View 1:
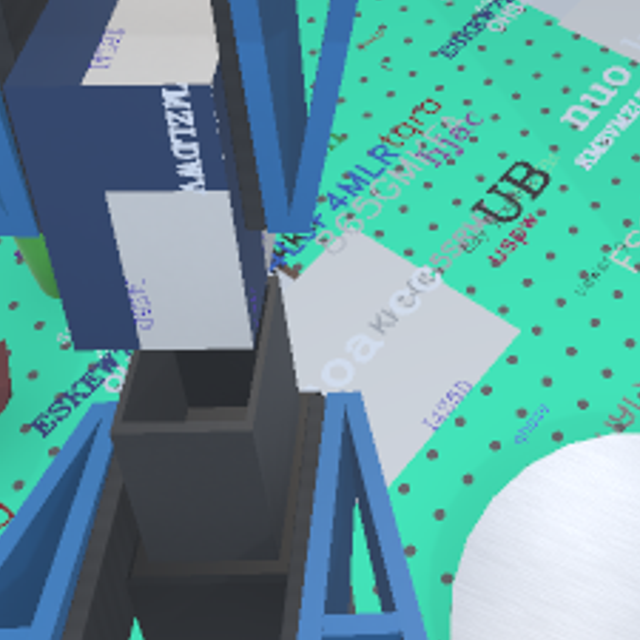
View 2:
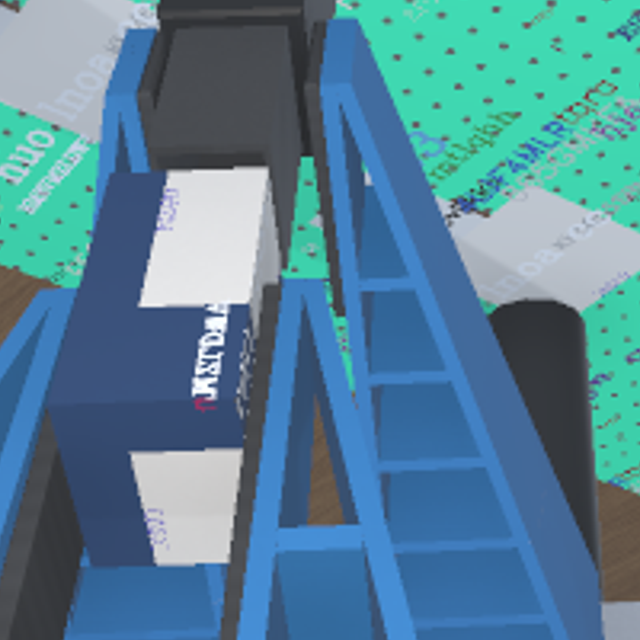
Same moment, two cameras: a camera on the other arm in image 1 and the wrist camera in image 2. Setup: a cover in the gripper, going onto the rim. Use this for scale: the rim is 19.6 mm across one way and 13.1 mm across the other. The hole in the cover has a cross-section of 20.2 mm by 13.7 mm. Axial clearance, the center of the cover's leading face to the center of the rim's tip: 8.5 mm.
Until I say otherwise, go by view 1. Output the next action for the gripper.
Shift the cover 0.8 mm left and 3.0 mm towards the camera. Then push it straight on.
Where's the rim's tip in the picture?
(199, 349)
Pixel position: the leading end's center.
(188, 264)
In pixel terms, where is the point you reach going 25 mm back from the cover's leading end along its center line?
(146, 45)
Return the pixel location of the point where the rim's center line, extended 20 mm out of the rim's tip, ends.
(163, 196)
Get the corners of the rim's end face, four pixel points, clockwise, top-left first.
(152, 278), (278, 275), (252, 430), (109, 433)
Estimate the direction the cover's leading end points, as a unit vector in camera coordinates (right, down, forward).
[0.01, 0.83, 0.56]
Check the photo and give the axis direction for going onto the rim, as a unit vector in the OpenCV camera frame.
[0.03, 0.81, 0.59]
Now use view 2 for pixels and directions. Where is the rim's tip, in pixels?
(219, 211)
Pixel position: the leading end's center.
(203, 249)
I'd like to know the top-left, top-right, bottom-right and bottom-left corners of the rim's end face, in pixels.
(146, 147), (269, 143), (287, 270), (172, 274)
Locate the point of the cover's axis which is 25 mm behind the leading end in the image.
(167, 451)
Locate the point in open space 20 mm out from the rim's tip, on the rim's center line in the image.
(193, 358)
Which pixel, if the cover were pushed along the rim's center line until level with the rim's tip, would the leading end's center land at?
(213, 191)
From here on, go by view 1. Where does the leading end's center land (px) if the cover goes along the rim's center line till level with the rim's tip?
(202, 325)
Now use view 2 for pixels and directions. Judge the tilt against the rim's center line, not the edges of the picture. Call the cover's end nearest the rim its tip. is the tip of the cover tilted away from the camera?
yes
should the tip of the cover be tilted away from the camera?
no
